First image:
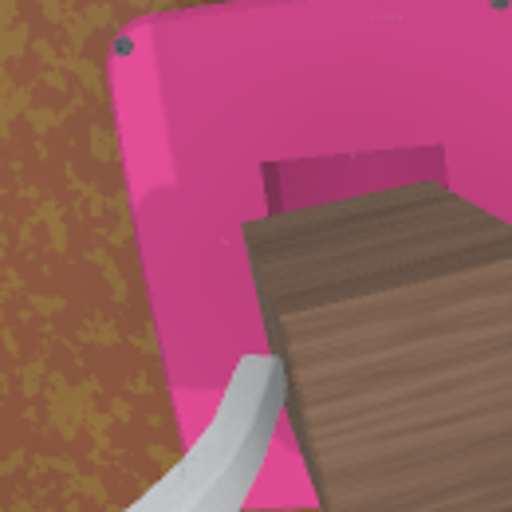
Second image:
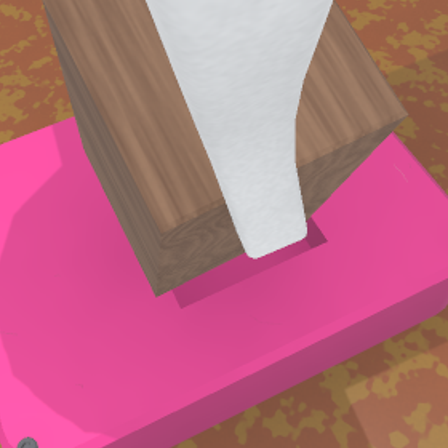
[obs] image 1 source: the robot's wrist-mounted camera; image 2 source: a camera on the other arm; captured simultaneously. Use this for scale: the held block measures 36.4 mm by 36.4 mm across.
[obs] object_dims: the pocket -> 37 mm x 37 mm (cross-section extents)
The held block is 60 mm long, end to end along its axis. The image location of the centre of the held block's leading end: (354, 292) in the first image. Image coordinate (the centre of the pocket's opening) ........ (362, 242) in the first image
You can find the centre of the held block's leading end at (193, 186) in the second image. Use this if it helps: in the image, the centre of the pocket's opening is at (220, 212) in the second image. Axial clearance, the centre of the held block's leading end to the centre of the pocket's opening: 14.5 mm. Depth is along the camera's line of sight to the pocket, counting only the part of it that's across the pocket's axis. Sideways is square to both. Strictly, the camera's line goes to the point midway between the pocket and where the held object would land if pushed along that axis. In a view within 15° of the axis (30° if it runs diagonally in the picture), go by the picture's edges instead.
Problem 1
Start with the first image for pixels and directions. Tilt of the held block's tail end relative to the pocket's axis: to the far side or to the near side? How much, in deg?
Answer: near side, 12 degrees
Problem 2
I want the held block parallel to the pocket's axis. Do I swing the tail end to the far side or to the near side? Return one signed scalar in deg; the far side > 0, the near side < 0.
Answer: 12
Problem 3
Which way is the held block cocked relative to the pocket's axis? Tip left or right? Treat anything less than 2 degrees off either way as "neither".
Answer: left
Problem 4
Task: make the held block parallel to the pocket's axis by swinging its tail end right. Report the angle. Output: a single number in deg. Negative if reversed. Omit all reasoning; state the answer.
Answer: -16
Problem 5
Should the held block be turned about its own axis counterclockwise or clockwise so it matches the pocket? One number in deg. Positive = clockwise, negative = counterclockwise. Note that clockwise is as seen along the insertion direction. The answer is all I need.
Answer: 3
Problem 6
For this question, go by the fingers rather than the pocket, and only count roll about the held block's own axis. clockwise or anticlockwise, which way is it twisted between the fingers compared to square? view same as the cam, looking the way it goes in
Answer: anticlockwise
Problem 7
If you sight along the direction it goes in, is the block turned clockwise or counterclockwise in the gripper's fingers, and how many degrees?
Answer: Counterclockwise, 9 degrees
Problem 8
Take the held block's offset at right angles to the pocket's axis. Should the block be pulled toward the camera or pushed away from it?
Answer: pulled
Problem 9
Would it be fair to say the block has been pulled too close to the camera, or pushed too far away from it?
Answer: pushed
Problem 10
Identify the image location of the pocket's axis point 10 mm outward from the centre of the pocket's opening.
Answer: (355, 258)
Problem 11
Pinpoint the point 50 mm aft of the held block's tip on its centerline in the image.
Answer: (425, 386)
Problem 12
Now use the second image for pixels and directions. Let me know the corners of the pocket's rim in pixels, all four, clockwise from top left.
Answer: (123, 186), (254, 132), (327, 241), (180, 309)
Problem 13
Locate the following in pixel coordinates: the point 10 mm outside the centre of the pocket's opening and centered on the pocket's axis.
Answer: (218, 189)
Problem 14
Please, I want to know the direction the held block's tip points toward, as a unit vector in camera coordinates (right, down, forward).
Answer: [-0.09, 0.31, 0.95]
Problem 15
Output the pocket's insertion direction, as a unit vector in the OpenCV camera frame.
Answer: [0.09, 0.58, 0.81]
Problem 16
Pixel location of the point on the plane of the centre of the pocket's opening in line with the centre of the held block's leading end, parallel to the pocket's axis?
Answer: (200, 221)
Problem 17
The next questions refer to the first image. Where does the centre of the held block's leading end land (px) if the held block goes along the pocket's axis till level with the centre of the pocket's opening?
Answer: (364, 268)
